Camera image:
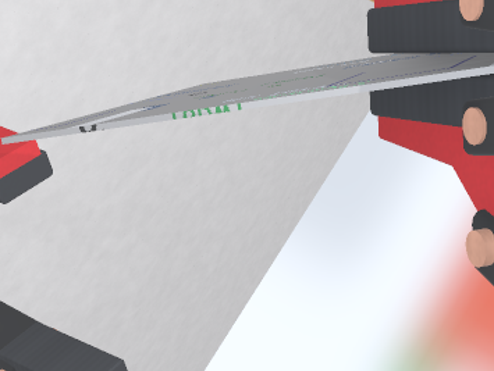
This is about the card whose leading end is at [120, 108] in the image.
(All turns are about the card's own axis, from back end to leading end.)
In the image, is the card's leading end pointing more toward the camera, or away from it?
Away

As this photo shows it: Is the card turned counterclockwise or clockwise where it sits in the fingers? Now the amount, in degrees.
5 degrees counterclockwise

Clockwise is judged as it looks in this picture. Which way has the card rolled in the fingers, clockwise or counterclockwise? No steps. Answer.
Counterclockwise

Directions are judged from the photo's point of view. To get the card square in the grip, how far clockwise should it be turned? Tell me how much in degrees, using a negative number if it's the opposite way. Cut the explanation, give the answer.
5

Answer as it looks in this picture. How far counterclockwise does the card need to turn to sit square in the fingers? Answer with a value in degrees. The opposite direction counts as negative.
-5
